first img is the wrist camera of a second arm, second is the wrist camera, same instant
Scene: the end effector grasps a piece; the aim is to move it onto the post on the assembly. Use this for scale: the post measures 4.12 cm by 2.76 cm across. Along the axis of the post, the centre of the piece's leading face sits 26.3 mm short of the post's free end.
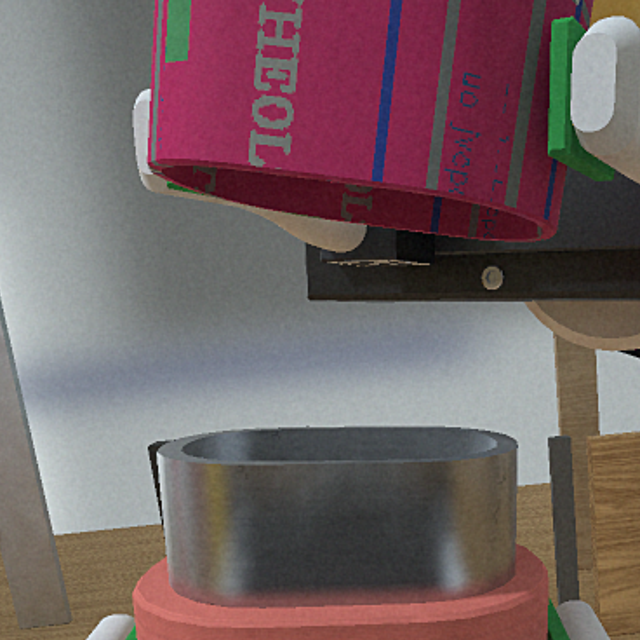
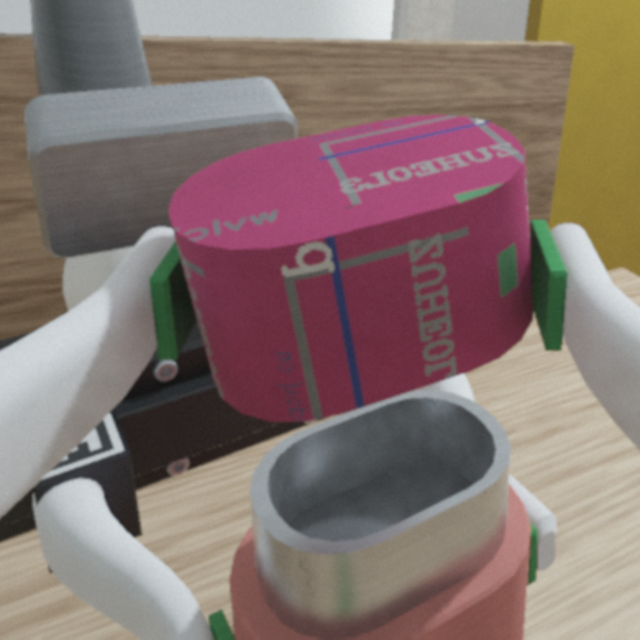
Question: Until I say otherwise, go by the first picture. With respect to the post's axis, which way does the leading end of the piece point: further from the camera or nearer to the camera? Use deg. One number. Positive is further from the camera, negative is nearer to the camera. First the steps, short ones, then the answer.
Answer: If it were straight, the piece would be seen about 97° from end-on
It's seen about 97° from end-on
Its rear end leans 97 - 97 = 0°
Answer: 0

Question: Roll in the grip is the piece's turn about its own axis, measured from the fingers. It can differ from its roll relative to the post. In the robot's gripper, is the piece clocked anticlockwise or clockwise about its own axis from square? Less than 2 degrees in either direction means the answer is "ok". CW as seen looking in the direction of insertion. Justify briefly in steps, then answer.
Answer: Across its leading end, its midline runs from (169,182) to (555,232)
Square in the fingers, that would run from (203,194) to (544,221)
So it's rolled about 17° anticlockwise
Answer: Anticlockwise

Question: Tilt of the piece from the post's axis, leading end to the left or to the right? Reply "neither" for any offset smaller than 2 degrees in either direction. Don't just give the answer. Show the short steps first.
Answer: Leading end at (357,206)
20 mm back along its center line: (378,9)
If it were straight, that would be at (351,6)
The difference has a component of 26.6 px to the right
At about 9.43 px/mm, that's 26.6 / 9.43 = 2.8 mm
Its rear end leans asin(2.8 / 20) = 8° that way, so its leading end points to the left
Answer: Left

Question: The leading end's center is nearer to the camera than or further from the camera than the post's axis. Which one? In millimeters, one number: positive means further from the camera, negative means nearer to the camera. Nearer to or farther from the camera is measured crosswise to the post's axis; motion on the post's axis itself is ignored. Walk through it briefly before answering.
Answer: The first picture: leading end at (357,206), post at (343,442)
The second picture: leading end at (377,324), post at (385,460)
Let g be the gap along the axis, d the offset away from the first picture's camera, and s the offset to the right in the first picture
s ≈ 2.5 mm
In the first picture it looks 26.4 mm out along the axis: 0.99 g + 0.15 d = 26.4
In the second picture it looks 17.9 mm out along the axis: 0.76 g - 0.56 d - 0.33 s = 17.9
Solving: g = 26.3 mm, d = 2.3 mm
Answer: 2.3

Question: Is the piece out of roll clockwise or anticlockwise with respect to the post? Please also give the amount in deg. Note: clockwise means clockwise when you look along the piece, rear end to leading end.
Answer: Clockwise, 13 degrees
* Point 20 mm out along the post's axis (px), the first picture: (336,264)
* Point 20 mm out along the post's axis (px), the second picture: (384,349)
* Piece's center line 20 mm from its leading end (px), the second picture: (357,200)
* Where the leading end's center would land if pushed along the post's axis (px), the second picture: (379,475)
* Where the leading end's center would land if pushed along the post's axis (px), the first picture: (364,439)

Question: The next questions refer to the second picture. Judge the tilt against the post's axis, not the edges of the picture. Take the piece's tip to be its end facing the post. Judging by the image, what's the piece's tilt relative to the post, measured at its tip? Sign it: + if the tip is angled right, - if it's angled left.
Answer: 7°
